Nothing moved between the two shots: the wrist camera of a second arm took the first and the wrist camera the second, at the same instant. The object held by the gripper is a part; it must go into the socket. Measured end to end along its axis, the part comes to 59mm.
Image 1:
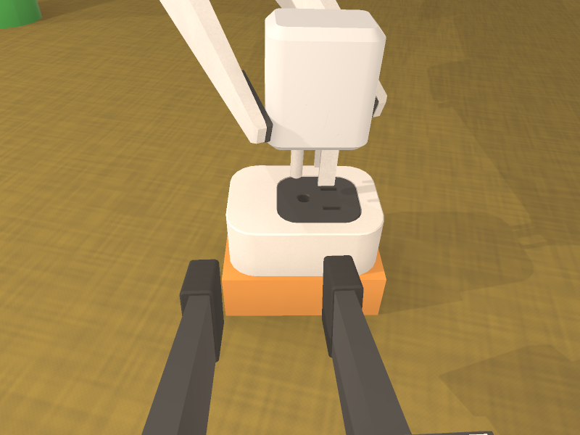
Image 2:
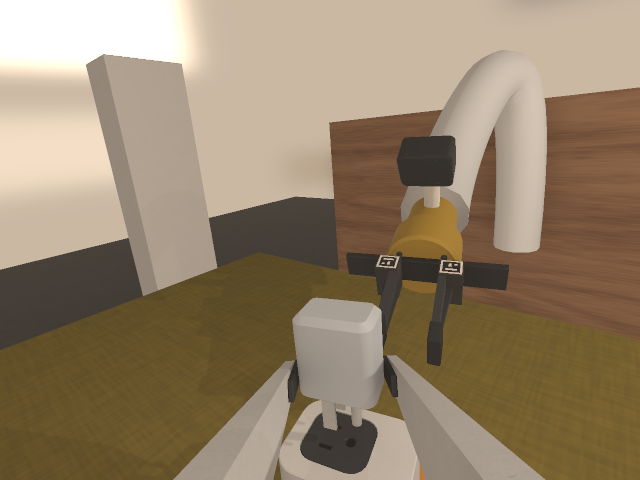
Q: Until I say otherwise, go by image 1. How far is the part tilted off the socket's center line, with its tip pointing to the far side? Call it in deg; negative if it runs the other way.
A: 0.8
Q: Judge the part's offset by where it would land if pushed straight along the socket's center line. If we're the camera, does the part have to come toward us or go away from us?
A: away from us
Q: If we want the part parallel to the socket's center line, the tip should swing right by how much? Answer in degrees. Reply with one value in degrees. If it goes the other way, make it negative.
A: 1.1
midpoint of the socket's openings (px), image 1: (317, 197)
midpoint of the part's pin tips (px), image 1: (310, 175)
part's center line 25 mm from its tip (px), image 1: (315, 118)
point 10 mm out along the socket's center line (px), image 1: (319, 177)
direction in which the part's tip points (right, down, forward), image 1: [-0.04, 0.75, 0.66]
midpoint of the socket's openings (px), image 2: (339, 438)
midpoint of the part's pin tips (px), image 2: (345, 420)
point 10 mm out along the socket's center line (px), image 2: (338, 422)
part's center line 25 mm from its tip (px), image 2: (341, 376)
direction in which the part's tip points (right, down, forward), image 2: [0.08, 0.96, 0.26]
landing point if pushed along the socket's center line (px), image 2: (346, 439)
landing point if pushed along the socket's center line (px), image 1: (309, 198)
